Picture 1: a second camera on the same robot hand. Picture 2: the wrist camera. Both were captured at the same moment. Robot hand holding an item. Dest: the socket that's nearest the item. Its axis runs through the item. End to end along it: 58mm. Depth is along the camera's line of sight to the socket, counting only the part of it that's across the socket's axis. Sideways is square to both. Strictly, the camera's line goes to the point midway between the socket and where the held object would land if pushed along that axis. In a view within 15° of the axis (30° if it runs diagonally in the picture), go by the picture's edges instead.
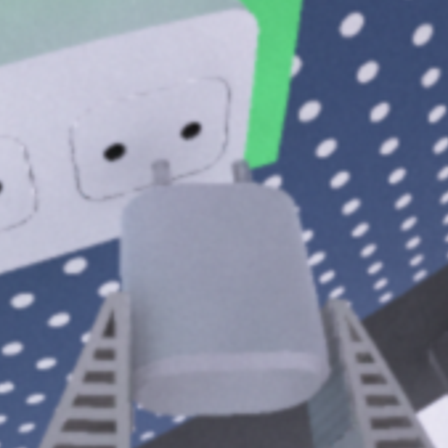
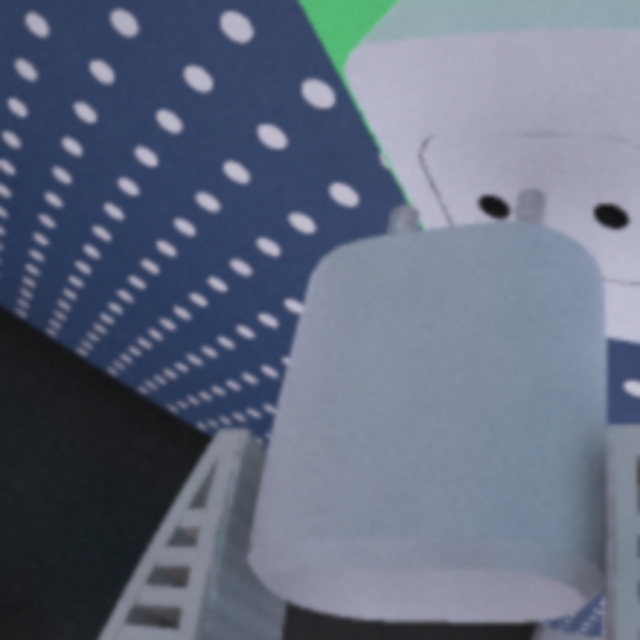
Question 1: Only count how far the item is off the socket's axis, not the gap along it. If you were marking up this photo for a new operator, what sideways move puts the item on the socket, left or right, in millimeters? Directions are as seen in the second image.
Right, 11 mm
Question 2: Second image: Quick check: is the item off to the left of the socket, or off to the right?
It's off to the left.
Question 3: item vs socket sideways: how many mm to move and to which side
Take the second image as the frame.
11 mm, right
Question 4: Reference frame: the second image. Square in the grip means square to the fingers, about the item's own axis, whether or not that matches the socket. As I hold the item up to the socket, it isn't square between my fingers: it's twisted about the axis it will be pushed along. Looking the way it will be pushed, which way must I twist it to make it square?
Clockwise
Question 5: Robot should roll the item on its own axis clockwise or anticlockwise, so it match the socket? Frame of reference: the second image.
anticlockwise
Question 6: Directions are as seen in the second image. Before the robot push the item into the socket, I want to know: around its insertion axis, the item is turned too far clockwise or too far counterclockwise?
Too far clockwise
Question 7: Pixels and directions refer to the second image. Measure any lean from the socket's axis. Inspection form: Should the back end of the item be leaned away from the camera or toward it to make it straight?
The back end should be leaned 10° away from the camera.
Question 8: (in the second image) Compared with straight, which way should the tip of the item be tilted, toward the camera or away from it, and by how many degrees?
Toward the camera, 10°
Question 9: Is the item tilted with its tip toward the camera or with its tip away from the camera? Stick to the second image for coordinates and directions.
It's tilted 10° with its tip away from the camera.
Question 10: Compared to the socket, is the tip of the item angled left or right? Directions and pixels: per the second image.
Left.
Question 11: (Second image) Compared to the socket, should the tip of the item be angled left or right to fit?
Right.
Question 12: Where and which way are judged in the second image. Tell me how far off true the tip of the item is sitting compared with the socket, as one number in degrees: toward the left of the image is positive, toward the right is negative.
15°
